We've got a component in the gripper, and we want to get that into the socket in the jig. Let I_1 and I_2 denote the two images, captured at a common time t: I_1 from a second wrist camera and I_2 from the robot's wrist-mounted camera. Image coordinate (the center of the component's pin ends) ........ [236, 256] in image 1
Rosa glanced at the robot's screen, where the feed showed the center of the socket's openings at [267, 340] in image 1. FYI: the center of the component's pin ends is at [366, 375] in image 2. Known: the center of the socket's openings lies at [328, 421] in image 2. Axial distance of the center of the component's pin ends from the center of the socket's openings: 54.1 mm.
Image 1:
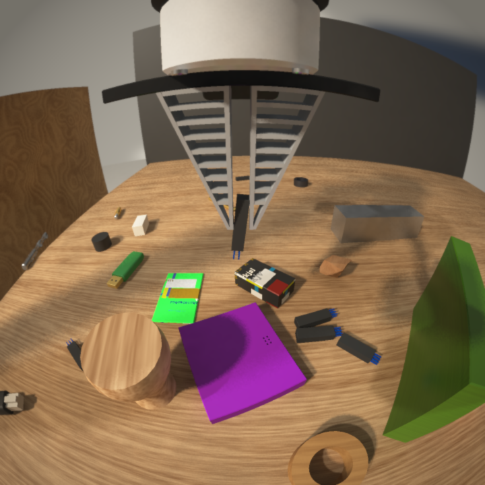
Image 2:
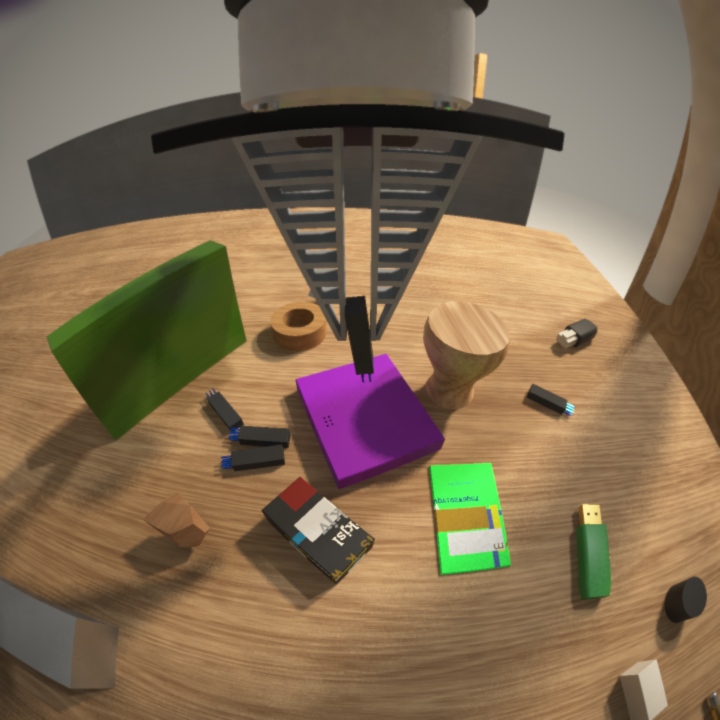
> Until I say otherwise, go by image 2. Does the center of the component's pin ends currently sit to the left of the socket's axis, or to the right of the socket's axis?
right
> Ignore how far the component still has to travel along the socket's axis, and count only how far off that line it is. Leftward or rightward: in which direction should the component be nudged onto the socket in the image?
Leftward
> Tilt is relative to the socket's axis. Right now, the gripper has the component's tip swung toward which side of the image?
Right
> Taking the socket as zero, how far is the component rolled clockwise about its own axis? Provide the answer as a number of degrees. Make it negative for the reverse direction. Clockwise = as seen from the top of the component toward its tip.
23.5
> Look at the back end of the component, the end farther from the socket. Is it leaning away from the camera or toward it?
Toward it
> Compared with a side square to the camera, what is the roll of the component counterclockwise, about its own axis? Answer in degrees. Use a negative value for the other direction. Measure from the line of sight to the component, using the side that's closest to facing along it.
-6.5
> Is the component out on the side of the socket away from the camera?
No
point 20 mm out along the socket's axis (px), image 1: [269, 321]
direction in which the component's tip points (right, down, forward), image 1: [-0.11, 0.86, 0.50]
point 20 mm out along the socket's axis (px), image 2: [326, 396]
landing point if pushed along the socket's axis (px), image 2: [361, 451]
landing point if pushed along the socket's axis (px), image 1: [240, 318]
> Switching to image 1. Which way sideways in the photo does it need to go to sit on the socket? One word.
right
